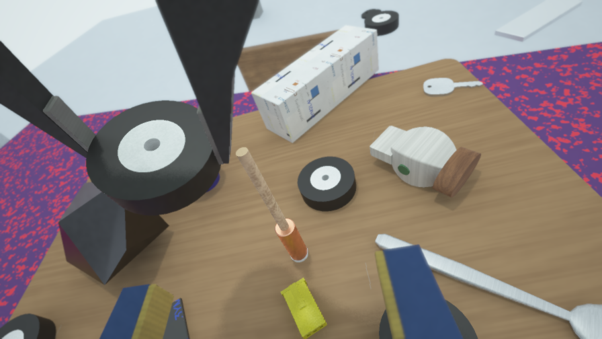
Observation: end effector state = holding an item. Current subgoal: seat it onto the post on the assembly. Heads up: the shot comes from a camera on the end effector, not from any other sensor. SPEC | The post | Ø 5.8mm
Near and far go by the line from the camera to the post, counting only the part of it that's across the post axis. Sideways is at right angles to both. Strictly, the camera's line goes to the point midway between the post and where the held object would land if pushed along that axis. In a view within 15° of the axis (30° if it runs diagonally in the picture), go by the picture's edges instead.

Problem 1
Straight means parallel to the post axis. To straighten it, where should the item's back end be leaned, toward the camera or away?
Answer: It should be leaned away from the camera.

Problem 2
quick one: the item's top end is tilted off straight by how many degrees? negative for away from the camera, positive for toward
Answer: +17.7°

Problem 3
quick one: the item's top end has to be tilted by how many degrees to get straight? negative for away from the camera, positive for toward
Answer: -17.7°

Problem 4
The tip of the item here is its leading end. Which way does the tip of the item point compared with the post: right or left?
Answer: Left

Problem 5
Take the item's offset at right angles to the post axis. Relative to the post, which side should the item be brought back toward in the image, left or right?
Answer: Right

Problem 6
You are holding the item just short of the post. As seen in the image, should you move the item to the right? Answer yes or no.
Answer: Yes

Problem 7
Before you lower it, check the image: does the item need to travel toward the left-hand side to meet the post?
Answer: No
